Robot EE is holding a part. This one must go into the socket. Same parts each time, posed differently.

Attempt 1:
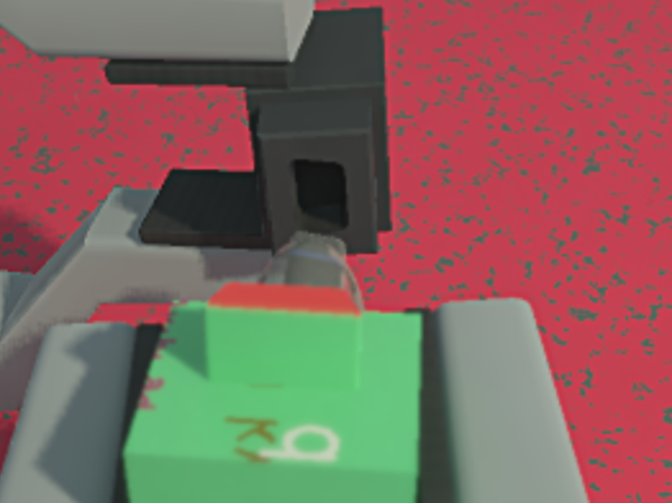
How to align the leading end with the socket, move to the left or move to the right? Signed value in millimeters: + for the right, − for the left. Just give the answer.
0
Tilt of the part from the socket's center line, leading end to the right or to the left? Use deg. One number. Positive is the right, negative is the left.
3.5
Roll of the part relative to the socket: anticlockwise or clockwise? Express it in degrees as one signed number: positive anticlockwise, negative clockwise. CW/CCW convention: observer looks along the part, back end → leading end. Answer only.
-4.7
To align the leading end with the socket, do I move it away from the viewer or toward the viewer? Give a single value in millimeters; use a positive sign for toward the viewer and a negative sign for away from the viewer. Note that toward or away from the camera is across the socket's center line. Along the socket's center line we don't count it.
2

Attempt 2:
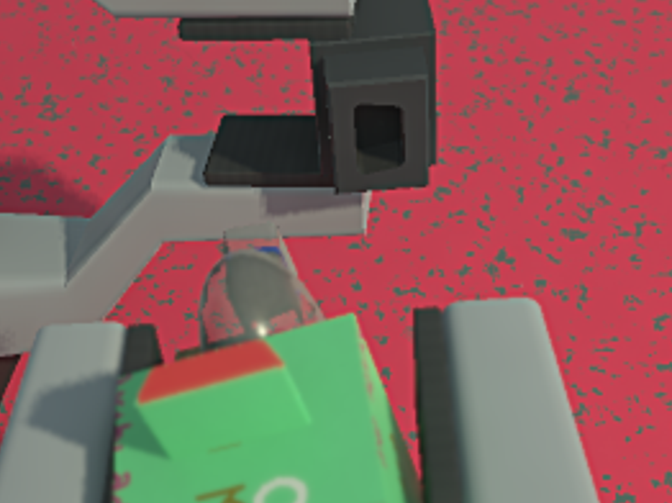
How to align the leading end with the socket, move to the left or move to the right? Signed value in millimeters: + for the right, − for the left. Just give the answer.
13
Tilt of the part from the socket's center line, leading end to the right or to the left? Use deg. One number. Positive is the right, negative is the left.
-3.2
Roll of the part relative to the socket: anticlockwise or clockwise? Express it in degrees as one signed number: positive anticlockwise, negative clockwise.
12.3
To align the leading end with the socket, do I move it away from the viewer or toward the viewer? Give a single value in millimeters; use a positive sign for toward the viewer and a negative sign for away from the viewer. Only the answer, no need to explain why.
-5

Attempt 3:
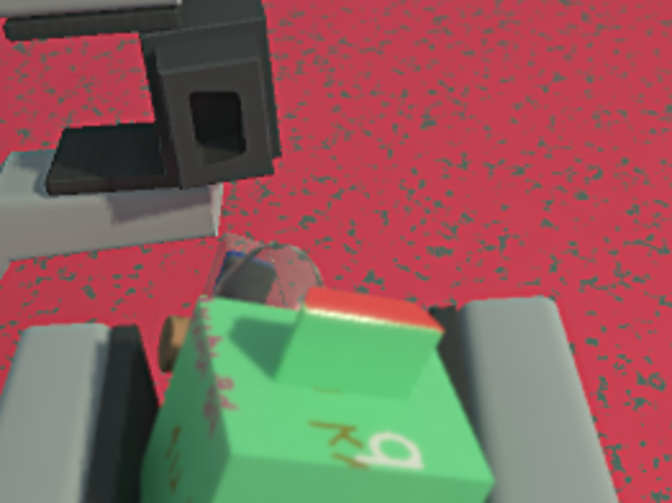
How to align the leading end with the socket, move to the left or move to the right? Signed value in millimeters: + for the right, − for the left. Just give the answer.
1
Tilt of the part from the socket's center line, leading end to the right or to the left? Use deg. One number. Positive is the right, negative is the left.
-2.7
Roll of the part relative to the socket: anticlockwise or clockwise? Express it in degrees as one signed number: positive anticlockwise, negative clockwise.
-23.8
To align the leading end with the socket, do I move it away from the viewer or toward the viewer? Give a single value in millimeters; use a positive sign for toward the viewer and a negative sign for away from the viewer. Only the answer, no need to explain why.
2
